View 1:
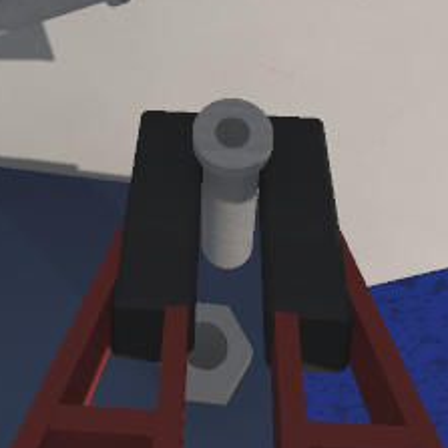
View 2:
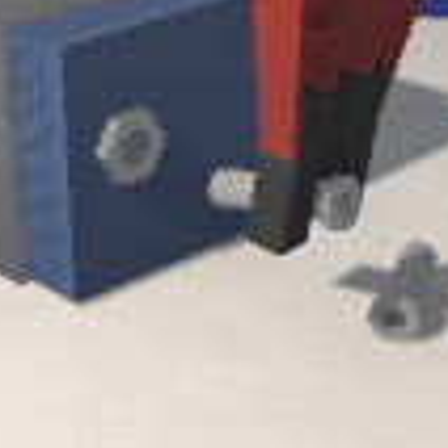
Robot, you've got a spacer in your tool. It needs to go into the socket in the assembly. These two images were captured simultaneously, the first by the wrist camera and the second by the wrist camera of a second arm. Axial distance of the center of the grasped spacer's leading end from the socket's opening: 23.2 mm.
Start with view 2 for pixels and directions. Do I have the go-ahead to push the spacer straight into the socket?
No. Tilt the spacer's tail end 11° toward the bottom of the picture, pivoting on its tip. Shift the spacer 1 mm toward the top of the picture and 1 mm nearer to the camera. Then slide it straight in.
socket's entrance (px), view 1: (203, 344)
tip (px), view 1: (226, 243)
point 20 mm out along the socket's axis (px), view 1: (223, 264)
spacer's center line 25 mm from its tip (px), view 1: (232, 139)
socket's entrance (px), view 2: (136, 148)
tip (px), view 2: (222, 187)
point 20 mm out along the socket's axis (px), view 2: (209, 177)
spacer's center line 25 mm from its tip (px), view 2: (338, 202)
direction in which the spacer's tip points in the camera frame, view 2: [-0.67, -0.17, 0.73]
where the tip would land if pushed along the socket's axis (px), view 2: (136, 153)
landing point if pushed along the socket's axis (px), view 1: (203, 338)
